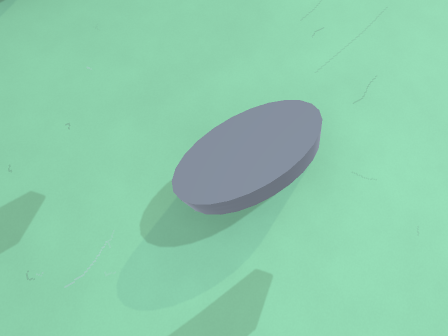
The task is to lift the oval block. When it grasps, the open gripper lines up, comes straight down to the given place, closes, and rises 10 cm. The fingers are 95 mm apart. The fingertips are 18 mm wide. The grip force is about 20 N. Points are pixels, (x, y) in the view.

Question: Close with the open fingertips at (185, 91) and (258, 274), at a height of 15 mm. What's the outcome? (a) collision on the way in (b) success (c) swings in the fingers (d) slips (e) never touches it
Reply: b
